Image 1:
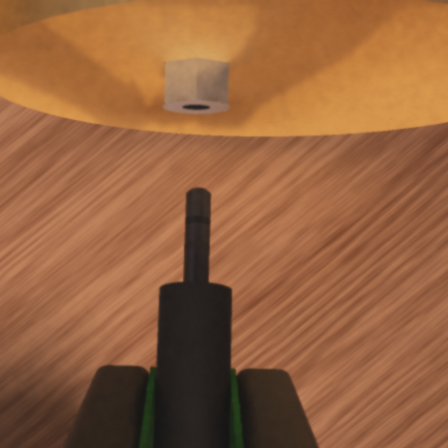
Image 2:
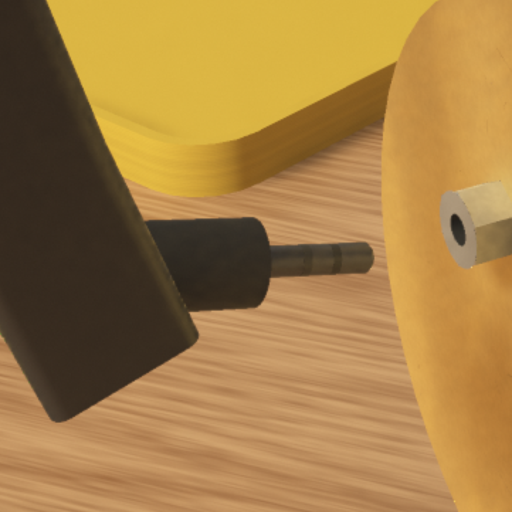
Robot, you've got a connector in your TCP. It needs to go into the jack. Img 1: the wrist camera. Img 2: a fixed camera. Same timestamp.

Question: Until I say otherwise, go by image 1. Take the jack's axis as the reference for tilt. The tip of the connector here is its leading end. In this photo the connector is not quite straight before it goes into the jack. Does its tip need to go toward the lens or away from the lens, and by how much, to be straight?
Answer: Toward the lens, 14°

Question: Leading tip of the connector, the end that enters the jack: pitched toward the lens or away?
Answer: Away
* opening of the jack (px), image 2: (458,229)

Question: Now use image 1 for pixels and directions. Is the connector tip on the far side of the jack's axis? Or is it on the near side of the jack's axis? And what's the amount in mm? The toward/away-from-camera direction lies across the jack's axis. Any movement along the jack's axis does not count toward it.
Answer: near side, 0.1 mm
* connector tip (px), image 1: (198,190)

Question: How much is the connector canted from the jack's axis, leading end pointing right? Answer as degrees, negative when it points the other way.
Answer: 0
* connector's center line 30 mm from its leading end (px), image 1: (192,410)
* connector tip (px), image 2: (369,257)
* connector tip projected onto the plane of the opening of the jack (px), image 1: (200,106)
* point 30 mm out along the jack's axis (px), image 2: (208,300)
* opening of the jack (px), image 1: (196,106)

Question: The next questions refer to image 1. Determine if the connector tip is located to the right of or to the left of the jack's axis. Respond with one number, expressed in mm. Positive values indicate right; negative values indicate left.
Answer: 0.6
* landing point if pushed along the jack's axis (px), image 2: (460,231)
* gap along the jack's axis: 11.5 mm
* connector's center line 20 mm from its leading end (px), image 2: (199,264)
